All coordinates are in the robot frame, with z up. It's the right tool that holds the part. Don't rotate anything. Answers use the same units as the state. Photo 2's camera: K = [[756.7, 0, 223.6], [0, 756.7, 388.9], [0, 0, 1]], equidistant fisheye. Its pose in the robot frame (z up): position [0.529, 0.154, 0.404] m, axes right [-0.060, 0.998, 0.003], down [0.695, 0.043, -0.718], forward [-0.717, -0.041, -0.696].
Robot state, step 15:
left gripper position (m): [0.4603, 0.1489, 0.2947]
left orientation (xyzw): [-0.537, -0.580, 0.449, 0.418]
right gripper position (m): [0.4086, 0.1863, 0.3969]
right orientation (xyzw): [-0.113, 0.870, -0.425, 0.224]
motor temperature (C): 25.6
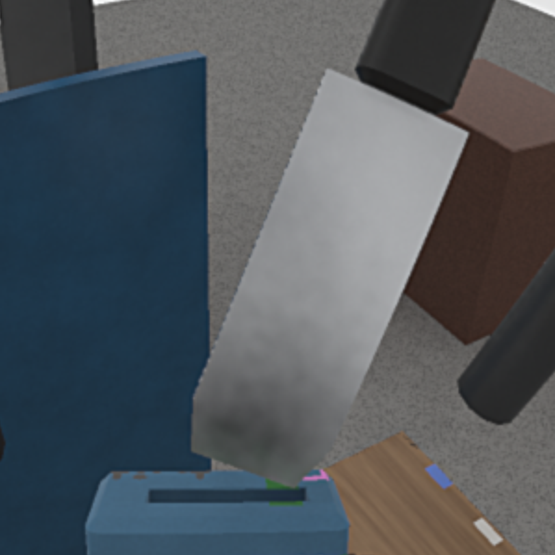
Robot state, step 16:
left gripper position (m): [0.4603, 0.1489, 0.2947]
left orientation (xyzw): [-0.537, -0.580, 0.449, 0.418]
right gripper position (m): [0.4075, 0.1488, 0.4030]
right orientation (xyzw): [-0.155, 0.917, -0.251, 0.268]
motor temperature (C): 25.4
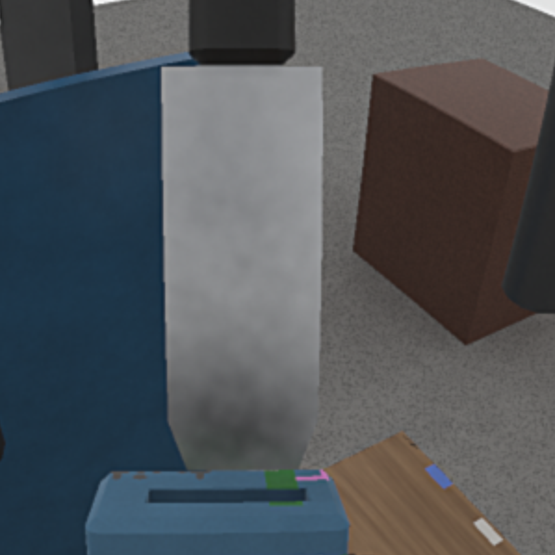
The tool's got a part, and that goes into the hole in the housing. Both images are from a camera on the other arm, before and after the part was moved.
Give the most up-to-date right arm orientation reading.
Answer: [-0.155, 0.917, -0.251, 0.268]
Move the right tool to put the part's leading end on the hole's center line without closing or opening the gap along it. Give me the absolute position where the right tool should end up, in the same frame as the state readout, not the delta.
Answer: [0.4033, 0.1462, 0.4007]
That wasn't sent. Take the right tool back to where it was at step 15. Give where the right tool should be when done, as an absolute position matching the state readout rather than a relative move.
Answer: [0.4086, 0.1863, 0.3969]
